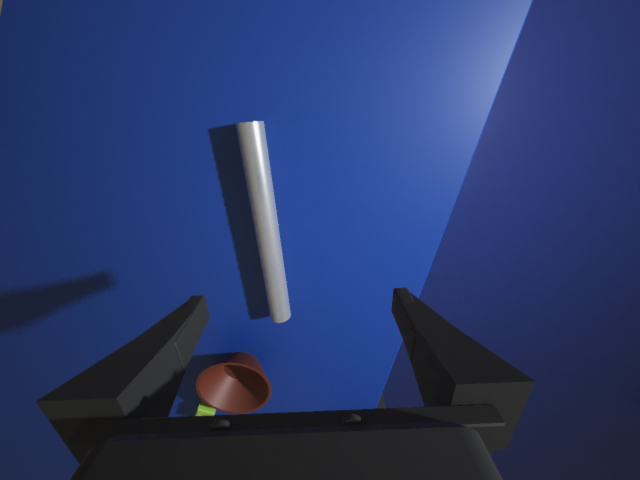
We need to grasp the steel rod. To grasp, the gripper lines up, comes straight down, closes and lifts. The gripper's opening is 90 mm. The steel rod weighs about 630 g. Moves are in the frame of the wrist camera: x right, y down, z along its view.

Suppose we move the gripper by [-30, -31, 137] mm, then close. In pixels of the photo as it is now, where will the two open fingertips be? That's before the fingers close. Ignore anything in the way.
[234, 242] and [324, 238]

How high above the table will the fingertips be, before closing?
8 mm

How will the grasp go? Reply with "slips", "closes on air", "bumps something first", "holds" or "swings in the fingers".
holds
